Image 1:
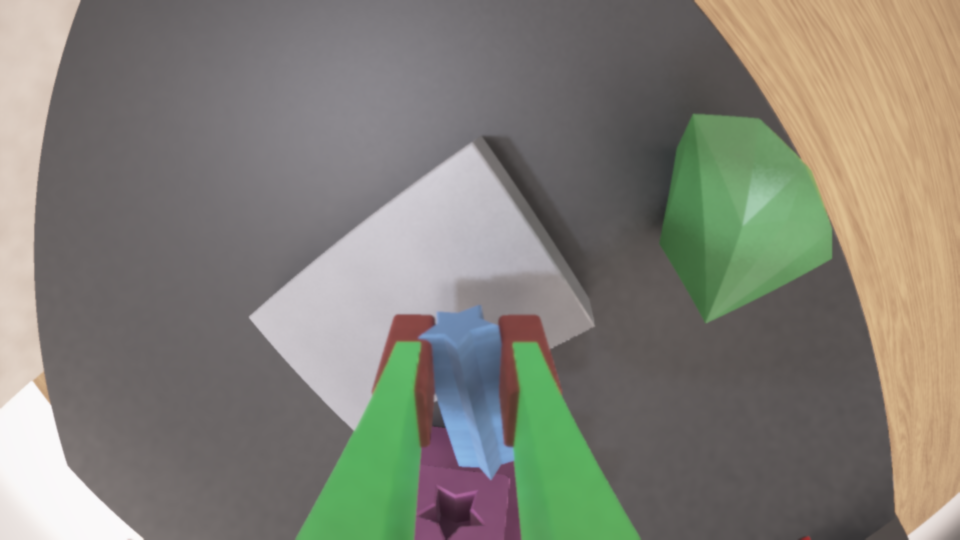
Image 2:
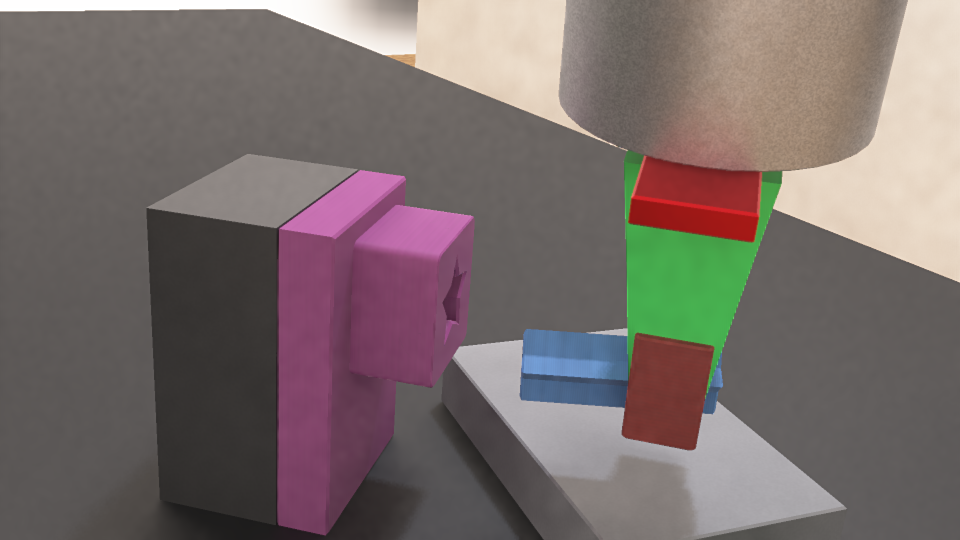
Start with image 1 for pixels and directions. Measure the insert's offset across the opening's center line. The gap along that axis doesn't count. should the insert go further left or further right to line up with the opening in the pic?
further left
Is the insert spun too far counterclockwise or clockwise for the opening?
Counterclockwise
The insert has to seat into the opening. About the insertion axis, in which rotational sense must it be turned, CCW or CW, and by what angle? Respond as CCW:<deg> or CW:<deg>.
CW:9
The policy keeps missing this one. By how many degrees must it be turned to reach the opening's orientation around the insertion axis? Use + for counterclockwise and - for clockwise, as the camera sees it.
-9°
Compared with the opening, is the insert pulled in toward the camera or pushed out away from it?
Pushed out
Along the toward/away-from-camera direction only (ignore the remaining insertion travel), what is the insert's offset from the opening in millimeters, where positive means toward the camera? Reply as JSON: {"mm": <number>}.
{"mm": -7.4}
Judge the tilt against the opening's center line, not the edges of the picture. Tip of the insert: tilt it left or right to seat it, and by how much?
Left by 11°
